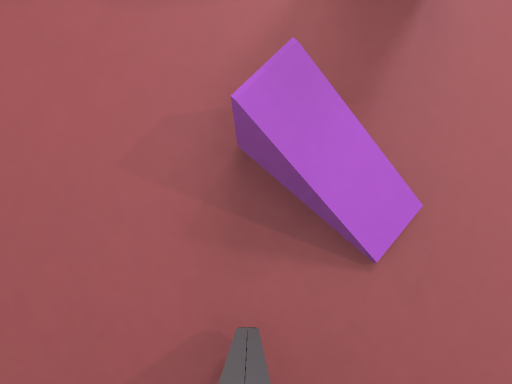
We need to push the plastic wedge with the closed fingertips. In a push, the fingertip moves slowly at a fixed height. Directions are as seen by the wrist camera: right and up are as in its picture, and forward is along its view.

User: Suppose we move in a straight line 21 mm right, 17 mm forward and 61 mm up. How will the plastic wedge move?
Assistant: It slides along with almost no turn.
